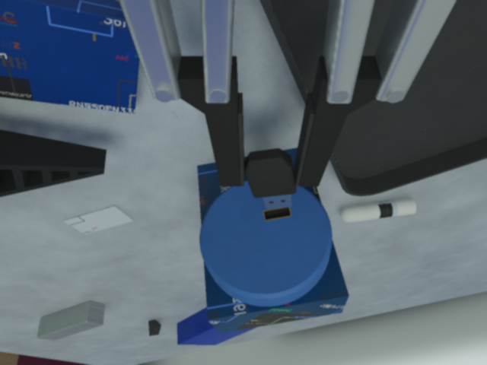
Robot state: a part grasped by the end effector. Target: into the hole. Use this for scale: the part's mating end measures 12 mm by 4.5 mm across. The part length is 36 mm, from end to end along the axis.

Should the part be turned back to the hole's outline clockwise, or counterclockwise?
counterclockwise
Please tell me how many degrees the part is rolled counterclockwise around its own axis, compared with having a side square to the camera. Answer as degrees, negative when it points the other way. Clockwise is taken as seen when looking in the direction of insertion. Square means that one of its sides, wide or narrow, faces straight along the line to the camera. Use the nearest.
-11.7
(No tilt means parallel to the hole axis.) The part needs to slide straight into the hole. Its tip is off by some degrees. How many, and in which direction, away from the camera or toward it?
1.8 degrees, toward the camera.
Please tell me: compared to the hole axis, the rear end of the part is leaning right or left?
Left
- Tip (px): (279, 203)
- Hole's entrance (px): (277, 213)
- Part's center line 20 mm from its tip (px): (271, 179)
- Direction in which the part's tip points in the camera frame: [0.22, 0.57, 0.79]
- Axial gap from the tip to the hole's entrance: 9 mm
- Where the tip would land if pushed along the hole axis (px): (279, 213)
